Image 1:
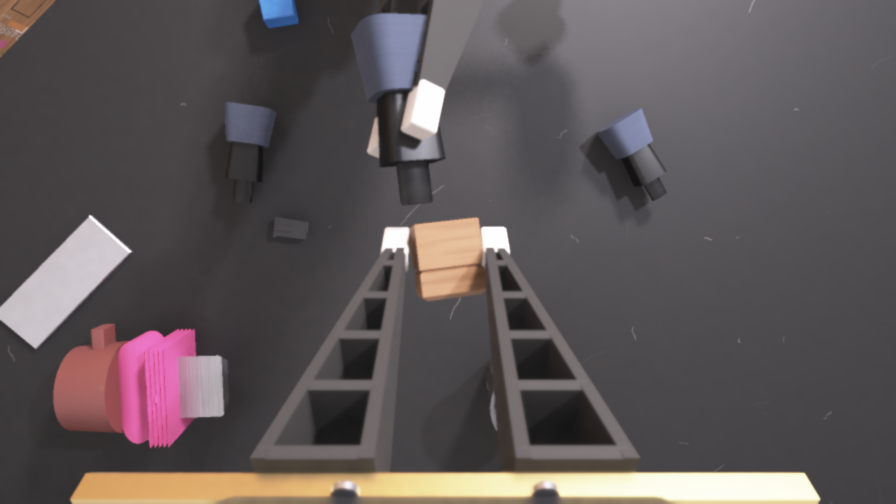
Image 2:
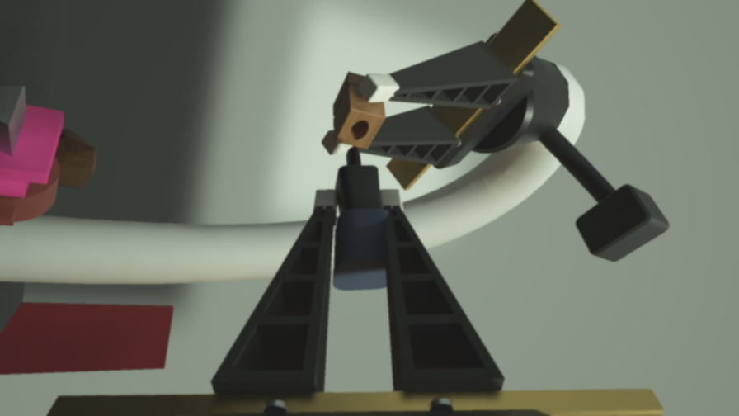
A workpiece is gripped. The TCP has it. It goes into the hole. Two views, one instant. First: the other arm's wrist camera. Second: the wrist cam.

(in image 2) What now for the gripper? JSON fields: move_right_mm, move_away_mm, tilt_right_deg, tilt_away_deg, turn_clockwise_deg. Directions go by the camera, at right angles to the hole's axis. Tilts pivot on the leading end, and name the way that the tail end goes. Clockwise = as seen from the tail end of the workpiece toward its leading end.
{"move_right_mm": 3.4, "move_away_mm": -6.6, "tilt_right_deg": -3, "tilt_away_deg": -1, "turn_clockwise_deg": 13}

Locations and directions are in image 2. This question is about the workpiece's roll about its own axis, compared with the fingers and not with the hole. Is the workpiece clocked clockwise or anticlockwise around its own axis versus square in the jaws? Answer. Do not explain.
Clockwise
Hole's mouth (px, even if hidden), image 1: (442, 222)
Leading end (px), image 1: (417, 203)
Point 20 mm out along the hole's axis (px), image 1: (434, 161)
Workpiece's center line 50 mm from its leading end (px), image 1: (398, 45)
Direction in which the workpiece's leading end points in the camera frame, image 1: [0.11, 0.99, 0.07]
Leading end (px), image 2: (352, 154)
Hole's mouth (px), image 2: (359, 130)
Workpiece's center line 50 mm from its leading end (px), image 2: (367, 261)
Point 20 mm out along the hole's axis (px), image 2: (362, 168)
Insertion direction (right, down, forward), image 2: [-0.07, -0.83, 0.55]
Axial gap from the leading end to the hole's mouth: 7 mm
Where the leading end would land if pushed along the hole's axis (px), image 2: (351, 141)
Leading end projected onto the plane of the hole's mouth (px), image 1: (419, 225)
